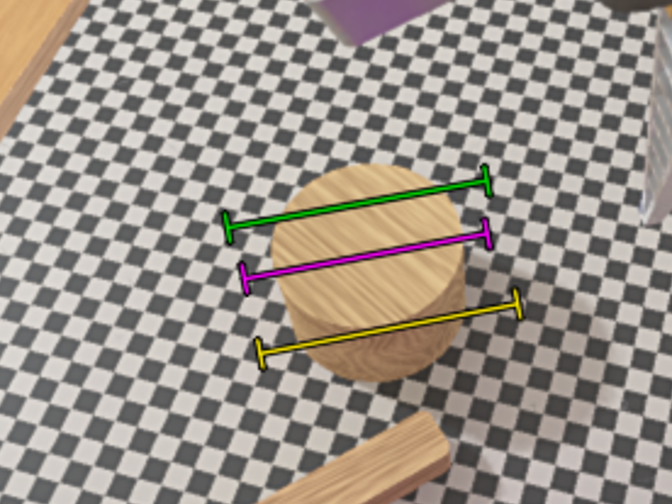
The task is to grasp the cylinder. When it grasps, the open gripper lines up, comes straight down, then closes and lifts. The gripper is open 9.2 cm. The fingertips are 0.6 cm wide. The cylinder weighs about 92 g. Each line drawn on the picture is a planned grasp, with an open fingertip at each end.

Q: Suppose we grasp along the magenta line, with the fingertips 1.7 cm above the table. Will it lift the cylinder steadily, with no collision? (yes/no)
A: yes
